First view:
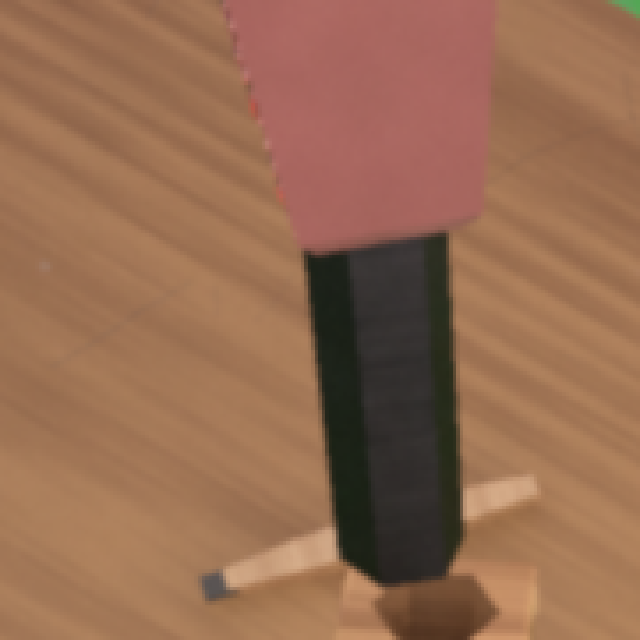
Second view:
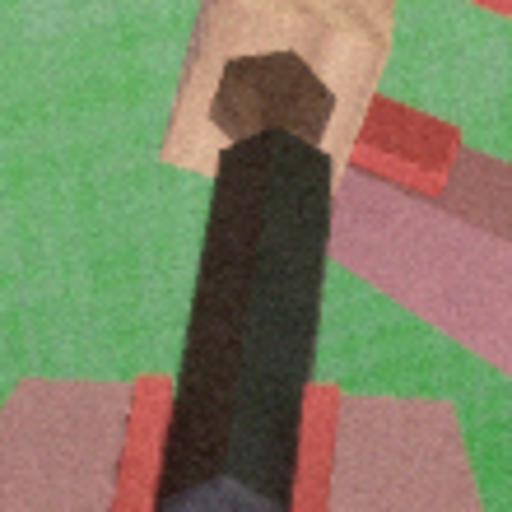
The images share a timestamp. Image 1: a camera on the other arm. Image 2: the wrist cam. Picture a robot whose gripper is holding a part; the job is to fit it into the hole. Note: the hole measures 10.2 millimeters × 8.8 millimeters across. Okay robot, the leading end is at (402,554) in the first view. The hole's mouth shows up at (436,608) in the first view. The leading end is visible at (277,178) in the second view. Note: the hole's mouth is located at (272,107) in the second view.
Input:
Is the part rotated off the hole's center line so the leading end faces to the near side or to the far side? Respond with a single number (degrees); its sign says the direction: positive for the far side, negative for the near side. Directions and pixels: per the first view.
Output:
1
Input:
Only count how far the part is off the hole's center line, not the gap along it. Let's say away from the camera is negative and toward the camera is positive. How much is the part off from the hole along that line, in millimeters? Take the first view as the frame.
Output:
+1.4 mm
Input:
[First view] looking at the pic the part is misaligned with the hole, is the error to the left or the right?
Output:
to the left
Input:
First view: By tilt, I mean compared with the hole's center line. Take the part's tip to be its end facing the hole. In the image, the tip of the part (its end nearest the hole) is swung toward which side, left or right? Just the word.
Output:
right
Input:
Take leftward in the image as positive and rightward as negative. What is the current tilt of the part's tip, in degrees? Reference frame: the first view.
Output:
-3°
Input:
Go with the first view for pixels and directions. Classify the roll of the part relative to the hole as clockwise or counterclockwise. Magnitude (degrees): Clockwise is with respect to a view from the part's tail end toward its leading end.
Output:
18° counterclockwise
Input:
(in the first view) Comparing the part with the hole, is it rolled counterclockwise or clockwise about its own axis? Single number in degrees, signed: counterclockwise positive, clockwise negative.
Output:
18
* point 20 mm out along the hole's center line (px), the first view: (435,390)
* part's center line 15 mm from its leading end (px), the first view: (388,385)
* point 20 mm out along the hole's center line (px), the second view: (249,228)
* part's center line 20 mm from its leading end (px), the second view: (255,321)
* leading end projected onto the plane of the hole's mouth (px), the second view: (283,141)
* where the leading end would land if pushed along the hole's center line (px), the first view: (403,619)
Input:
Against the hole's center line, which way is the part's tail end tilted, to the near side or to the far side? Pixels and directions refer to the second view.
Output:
far side
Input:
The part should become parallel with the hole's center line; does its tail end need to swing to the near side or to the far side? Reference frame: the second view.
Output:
near side
